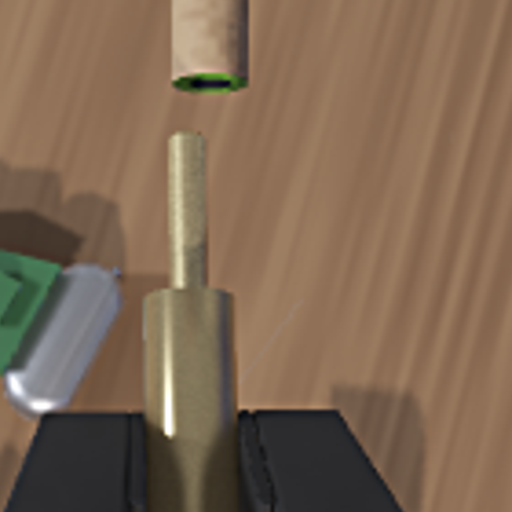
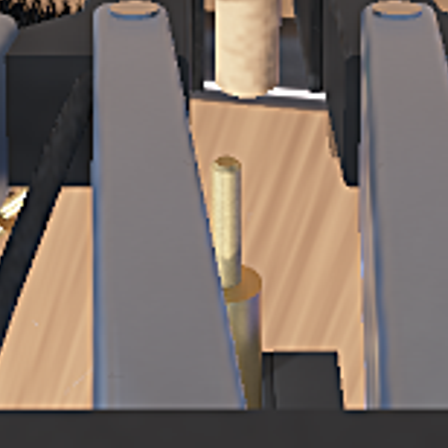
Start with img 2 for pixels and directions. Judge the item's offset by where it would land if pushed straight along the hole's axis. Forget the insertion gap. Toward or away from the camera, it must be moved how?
Away from the camera

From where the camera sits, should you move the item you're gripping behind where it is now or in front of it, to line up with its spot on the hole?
Behind

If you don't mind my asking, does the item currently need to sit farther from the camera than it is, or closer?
farther

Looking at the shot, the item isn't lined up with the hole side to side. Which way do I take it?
Right

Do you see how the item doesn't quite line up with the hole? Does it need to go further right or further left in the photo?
It needs to go further right.

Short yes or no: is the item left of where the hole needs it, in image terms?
Yes

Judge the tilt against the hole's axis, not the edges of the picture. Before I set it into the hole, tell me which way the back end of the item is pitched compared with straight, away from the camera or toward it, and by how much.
Toward the camera by 7°
